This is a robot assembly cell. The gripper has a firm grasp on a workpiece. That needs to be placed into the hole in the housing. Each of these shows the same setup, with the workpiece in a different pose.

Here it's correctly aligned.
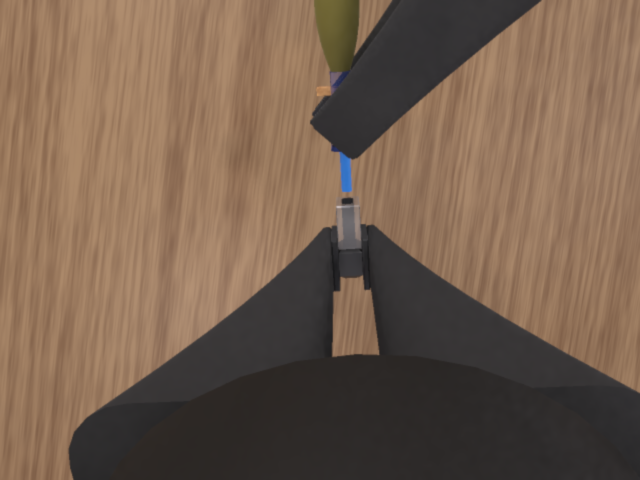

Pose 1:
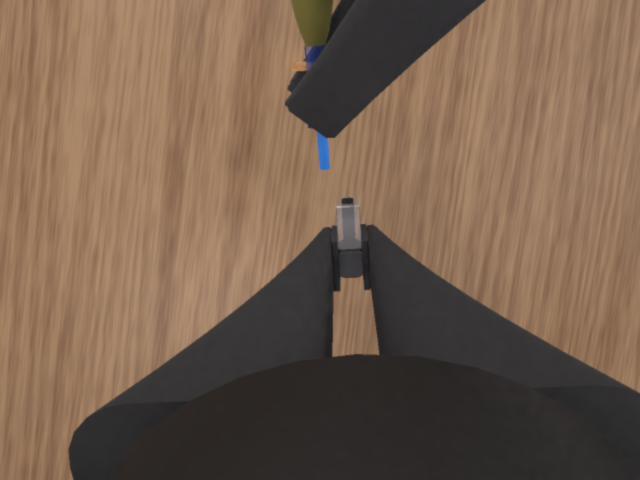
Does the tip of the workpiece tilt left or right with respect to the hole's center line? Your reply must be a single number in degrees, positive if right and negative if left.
0.3
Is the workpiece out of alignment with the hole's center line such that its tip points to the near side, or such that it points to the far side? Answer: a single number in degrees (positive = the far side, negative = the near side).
0.3
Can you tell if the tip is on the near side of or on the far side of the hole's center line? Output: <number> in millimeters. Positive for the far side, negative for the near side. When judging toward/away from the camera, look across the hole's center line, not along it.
0.6
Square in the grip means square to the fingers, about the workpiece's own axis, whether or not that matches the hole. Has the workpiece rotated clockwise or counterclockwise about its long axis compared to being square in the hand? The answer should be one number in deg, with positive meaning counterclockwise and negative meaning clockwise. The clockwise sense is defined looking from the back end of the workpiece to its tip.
-0.2
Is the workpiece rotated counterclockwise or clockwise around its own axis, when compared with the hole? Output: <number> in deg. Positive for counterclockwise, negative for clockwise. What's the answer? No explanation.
0.7
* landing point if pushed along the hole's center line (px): (327, 201)
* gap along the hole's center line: 10.4 mm

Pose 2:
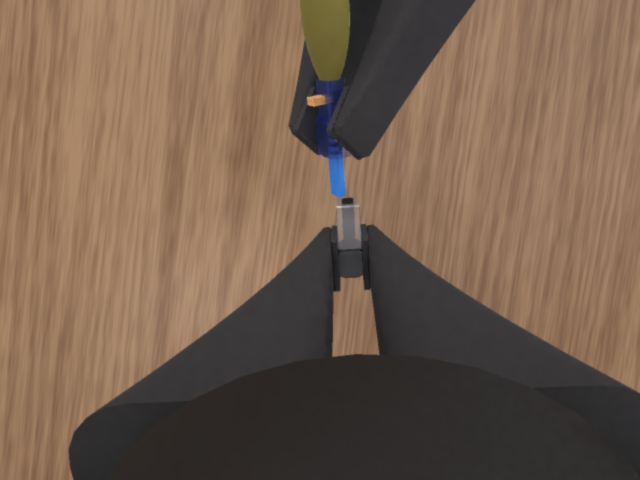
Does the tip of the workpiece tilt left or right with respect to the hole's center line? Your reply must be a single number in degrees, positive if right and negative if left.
0.7
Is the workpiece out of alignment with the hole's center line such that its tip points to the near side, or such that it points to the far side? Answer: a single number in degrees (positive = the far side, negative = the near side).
3.1
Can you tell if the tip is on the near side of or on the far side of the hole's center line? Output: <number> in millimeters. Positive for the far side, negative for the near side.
1.6
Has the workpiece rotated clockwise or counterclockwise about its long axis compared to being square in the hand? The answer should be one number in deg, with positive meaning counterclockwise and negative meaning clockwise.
-18.7
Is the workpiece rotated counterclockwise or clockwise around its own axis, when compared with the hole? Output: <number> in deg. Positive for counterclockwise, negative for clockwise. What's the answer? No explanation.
31.9
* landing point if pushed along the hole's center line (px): (338, 199)
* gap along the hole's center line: 1.7 mm

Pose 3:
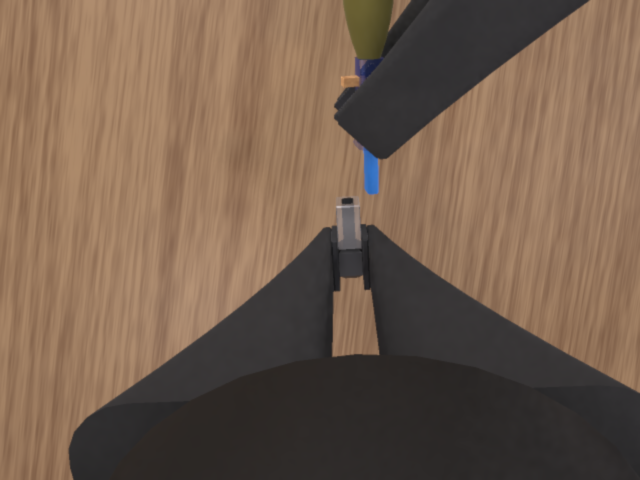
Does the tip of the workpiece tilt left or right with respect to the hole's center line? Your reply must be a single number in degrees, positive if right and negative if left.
-0.9
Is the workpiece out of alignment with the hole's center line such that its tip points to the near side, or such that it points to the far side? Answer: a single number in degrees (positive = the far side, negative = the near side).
3.0
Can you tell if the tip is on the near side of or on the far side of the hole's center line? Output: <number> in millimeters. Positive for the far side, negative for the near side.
-15.7
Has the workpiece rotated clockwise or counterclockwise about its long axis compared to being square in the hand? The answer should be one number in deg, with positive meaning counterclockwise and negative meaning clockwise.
11.6
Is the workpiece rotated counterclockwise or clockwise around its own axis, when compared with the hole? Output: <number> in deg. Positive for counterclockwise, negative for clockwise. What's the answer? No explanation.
11.6
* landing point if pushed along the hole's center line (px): (372, 218)
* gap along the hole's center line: 7.8 mm

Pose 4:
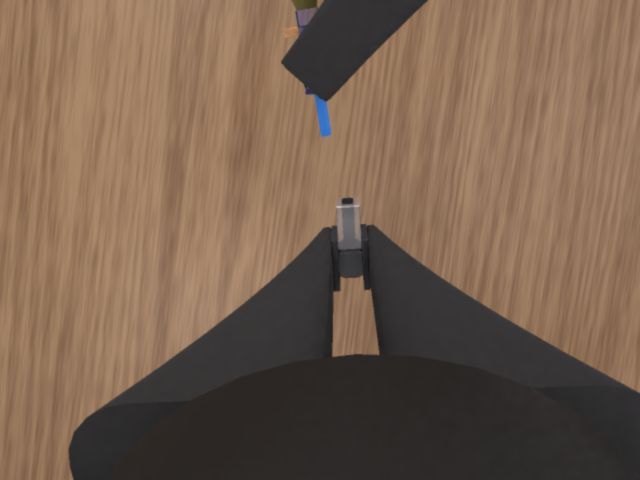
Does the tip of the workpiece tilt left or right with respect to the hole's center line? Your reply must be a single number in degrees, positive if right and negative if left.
4.9
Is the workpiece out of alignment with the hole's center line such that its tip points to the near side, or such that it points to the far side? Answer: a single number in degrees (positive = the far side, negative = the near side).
2.4
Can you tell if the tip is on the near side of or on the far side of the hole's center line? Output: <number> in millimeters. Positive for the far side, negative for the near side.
2.5
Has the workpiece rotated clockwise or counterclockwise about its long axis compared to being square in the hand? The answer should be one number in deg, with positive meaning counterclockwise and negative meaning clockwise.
-0.1
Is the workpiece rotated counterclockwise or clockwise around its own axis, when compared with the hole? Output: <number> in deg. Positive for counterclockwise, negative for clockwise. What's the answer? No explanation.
0.0
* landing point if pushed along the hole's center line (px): (330, 199)
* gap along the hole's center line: 19.6 mm

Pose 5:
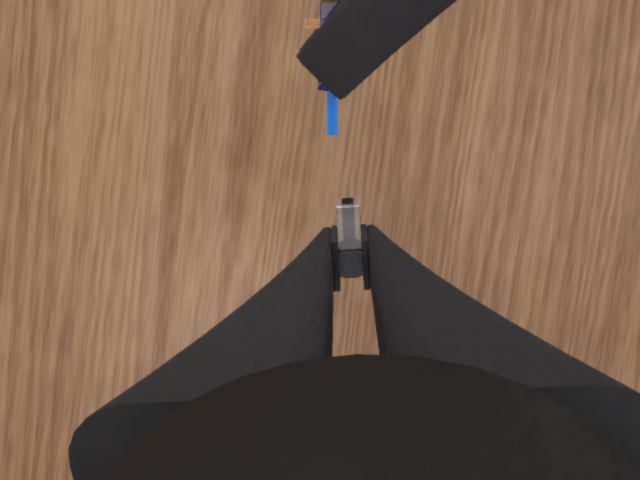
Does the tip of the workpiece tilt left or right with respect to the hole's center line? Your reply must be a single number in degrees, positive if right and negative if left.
-3.0
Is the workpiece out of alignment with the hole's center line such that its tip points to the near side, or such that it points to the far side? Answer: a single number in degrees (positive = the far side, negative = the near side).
2.9
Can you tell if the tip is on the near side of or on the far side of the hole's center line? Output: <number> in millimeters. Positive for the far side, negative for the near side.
-1.6
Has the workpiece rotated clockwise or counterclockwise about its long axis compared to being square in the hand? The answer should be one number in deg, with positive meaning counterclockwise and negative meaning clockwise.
0.0
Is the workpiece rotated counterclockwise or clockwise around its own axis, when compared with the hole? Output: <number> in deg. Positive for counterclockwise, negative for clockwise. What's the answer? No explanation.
0.0
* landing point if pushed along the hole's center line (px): (337, 203)
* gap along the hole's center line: 20.7 mm

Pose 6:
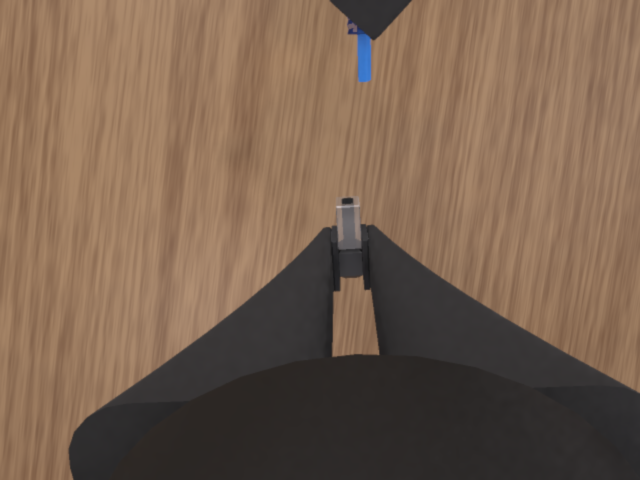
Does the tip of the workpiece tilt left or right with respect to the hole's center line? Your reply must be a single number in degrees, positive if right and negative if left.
-1.1
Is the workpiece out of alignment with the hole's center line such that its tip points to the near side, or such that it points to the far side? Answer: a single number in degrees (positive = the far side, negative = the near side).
1.5
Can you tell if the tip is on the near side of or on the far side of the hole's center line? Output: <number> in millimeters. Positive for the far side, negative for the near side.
5.4
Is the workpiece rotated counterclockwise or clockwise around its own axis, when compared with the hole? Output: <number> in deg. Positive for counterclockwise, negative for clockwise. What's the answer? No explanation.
-16.4
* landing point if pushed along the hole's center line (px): (369, 194)
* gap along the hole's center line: 33.4 mm

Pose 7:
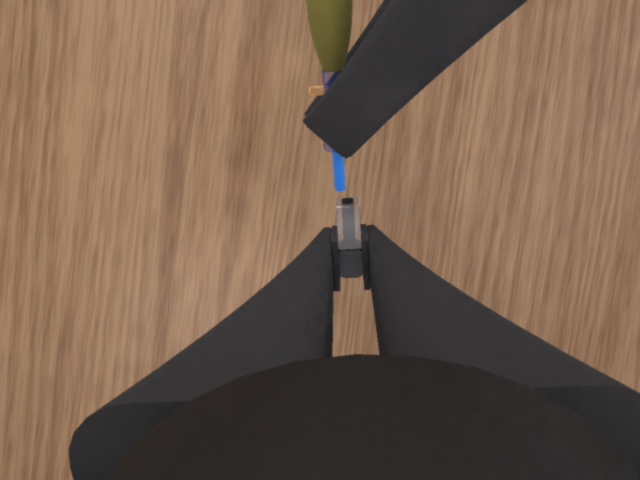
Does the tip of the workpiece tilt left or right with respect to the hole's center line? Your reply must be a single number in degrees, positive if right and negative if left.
-0.1
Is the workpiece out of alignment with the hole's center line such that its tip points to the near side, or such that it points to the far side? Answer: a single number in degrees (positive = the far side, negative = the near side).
2.6
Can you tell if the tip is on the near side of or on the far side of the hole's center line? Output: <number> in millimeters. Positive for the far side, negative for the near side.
-0.2
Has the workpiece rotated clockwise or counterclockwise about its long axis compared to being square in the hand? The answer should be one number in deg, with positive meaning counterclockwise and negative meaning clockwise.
5.9
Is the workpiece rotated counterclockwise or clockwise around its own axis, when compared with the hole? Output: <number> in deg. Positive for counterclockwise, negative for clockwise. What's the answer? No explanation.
7.4
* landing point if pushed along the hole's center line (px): (340, 201)
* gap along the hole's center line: 4.1 mm
